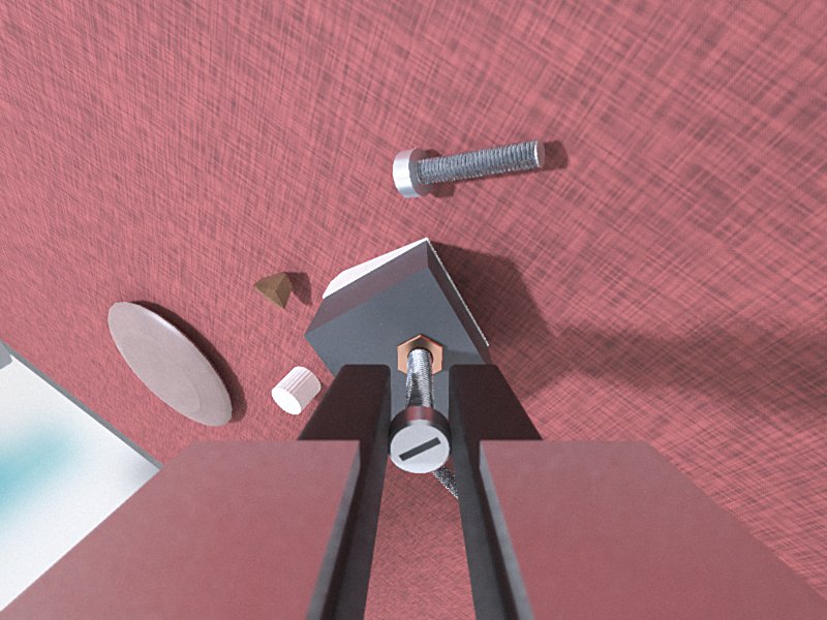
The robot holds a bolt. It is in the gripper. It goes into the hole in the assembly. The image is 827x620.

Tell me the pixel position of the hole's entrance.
[420, 359]

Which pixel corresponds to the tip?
[419, 359]

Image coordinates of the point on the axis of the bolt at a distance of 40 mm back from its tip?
[419, 434]

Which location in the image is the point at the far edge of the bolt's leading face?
[419, 369]

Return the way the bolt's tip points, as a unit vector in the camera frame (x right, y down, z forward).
[0.00, -0.37, 0.93]

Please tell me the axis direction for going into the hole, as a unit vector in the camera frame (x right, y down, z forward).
[0.00, -0.37, 0.93]

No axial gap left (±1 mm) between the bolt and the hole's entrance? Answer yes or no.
Yes

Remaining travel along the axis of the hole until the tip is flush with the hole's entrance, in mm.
0 mm

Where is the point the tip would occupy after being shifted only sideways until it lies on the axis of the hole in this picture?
[420, 359]

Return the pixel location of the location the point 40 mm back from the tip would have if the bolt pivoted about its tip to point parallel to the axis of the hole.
[419, 434]

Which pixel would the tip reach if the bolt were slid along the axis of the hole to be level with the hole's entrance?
[419, 359]

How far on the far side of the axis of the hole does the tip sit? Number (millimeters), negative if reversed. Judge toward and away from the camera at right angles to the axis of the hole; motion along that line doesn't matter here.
0
